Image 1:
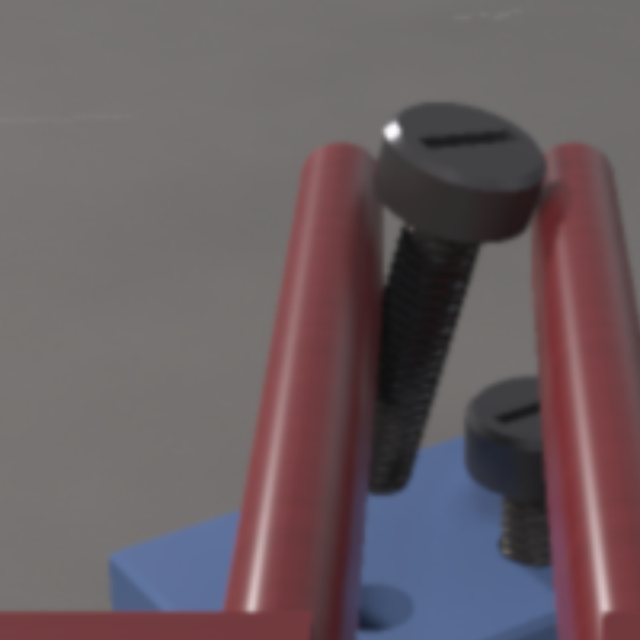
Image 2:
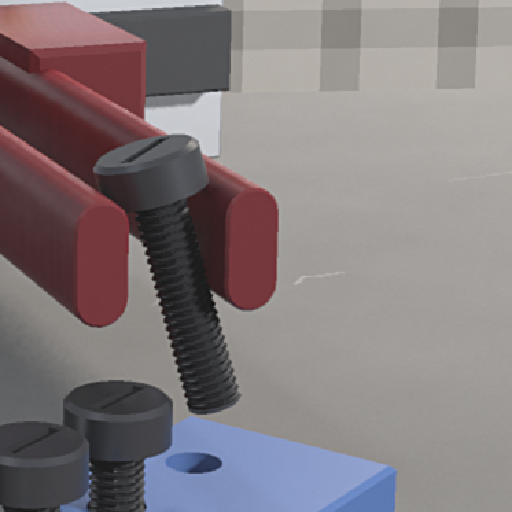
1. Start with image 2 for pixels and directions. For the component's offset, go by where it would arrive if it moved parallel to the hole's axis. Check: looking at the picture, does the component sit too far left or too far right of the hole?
Too far right
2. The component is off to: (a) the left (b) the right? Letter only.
b
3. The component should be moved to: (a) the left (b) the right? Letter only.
a
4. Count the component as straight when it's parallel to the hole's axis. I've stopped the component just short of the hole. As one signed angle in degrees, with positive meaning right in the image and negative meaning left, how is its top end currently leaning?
-16°
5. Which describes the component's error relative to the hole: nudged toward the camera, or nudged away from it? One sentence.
It's nudged toward the camera.
